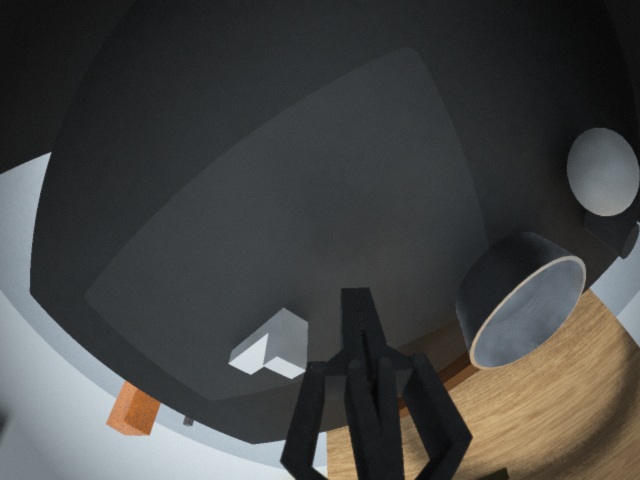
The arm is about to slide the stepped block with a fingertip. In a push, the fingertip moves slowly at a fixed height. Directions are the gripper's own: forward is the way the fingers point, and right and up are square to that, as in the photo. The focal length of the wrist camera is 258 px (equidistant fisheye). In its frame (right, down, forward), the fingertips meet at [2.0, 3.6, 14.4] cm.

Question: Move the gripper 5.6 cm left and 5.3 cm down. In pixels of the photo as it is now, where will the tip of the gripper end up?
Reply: [270, 356]

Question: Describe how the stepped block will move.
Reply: It slides, and turns counterclockwise by about 10° (seen from above).

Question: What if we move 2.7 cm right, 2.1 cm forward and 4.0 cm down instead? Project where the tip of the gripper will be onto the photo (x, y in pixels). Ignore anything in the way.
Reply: [382, 321]

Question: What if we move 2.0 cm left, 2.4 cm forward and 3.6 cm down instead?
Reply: [320, 316]

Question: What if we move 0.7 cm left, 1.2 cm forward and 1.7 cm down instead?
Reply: [339, 310]

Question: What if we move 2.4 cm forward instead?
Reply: [349, 277]
